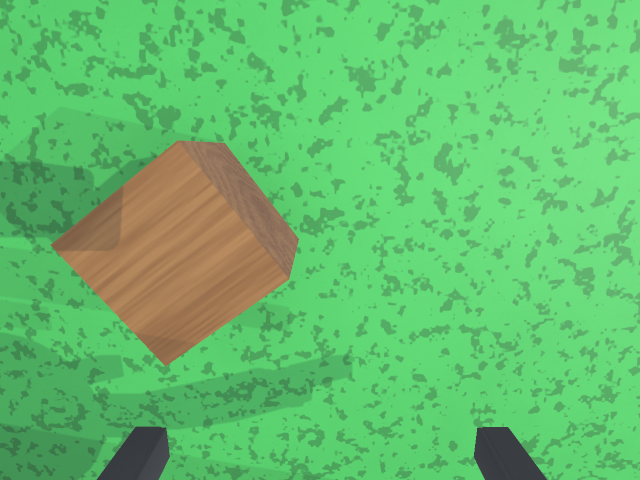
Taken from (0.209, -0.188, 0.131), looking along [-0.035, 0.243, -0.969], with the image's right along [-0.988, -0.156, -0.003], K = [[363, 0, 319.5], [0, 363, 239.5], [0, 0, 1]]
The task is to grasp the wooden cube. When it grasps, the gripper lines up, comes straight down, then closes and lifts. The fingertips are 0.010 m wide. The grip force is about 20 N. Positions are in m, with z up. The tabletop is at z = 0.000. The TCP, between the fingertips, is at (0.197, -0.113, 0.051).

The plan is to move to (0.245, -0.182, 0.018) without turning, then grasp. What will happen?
It slips out as the fingers close.

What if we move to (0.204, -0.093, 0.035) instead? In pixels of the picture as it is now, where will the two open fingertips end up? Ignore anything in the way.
(164, 452) and (420, 452)

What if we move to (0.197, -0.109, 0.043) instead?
(178, 431) and (460, 431)
